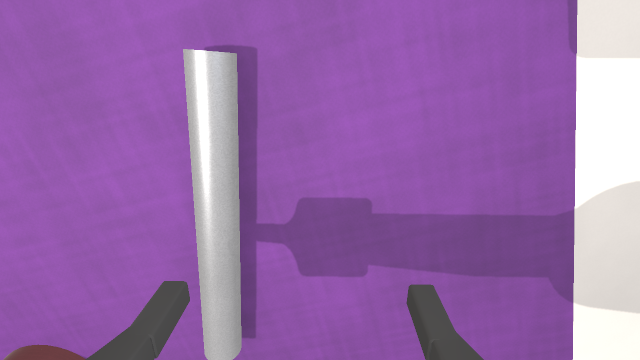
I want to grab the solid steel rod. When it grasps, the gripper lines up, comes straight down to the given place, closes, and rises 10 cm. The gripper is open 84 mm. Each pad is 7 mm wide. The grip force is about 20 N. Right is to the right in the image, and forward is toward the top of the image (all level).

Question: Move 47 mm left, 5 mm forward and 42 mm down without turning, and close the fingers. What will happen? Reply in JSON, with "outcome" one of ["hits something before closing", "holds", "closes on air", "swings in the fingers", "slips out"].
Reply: {"outcome": "holds"}
